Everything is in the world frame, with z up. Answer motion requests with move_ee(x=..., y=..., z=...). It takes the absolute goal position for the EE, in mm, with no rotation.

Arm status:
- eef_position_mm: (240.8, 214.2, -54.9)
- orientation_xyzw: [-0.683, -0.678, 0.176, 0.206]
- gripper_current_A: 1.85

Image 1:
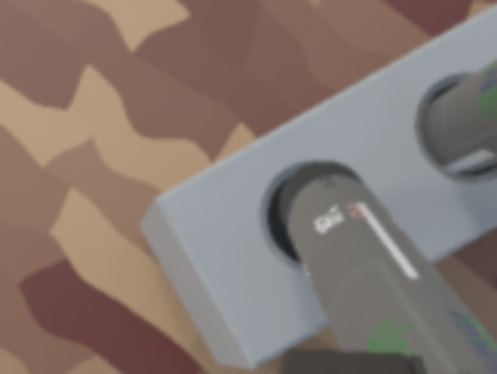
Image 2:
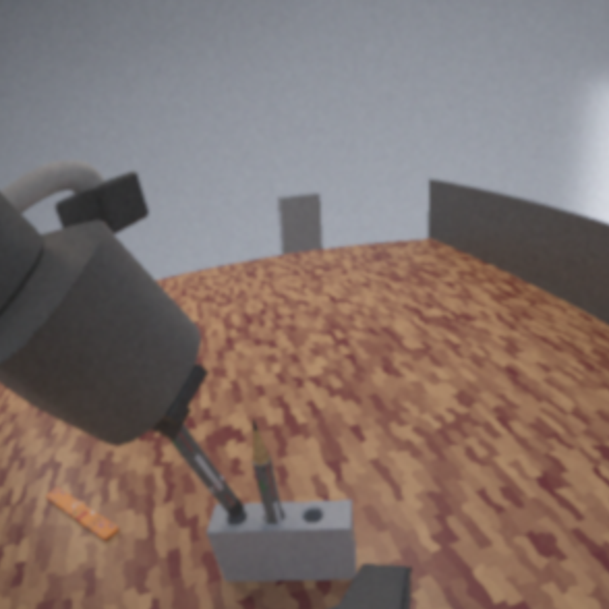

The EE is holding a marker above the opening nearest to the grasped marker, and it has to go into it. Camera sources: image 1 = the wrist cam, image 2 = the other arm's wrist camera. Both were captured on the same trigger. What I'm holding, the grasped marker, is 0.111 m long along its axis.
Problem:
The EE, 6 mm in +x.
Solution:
move_ee(x=246.8, y=214.2, z=-54.9)
